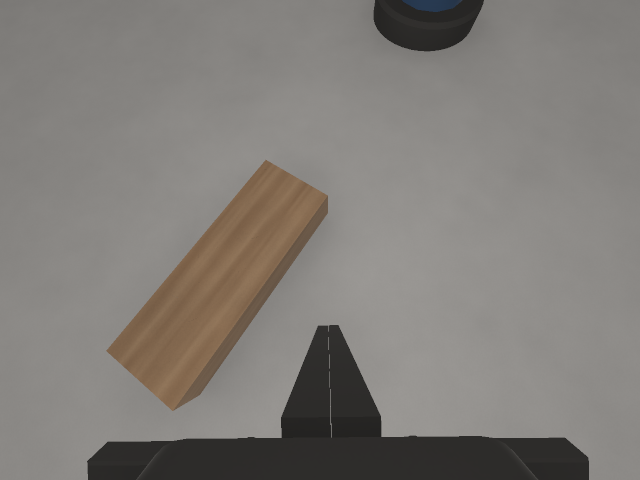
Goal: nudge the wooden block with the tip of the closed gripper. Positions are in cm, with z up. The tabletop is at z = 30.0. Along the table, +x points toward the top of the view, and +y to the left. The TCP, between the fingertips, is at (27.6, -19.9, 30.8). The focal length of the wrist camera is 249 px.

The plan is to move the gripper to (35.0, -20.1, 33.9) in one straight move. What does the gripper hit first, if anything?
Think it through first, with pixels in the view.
Path of the gripper's tip: (328, 335) to (332, 193)
Height above the table: 0.8 cm to 3.9 cm
Nothing is in the way.
Answer: Nothing
